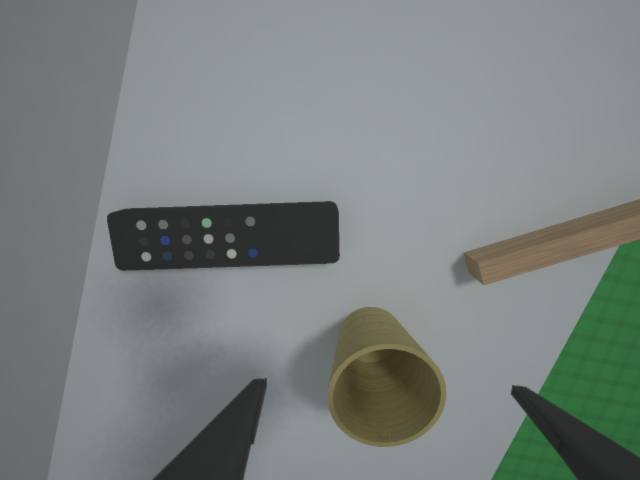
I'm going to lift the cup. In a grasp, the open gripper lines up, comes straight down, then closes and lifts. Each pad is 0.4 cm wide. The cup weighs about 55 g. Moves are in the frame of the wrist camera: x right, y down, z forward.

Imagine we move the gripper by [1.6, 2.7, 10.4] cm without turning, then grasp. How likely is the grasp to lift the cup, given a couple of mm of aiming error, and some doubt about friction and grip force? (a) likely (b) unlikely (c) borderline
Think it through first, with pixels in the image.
Open fingertips: [311, 360] and [453, 364]
Their height above the table: 5.3 cm
Way in: clear.
The fingers overlap it by 2.6 cm from their tips.
Width at the pads: 7.2 cm
Once gripped, the pads press on it about 10° from head-on.
Weight: about 55 g
Center of mass: [376, 360], 0.8 cm horizontally from the middle of where it's gripped
The pads can hold that.
Answer: a

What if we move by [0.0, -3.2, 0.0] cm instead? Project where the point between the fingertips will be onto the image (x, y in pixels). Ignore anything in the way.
[389, 306]

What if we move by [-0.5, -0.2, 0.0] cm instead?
[376, 380]

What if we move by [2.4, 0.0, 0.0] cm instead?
[448, 385]

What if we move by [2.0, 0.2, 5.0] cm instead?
[407, 352]

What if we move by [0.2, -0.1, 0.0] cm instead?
[393, 384]

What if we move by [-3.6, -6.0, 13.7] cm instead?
[309, 239]

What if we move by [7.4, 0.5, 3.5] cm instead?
[522, 367]

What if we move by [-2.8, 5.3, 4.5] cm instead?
[320, 451]
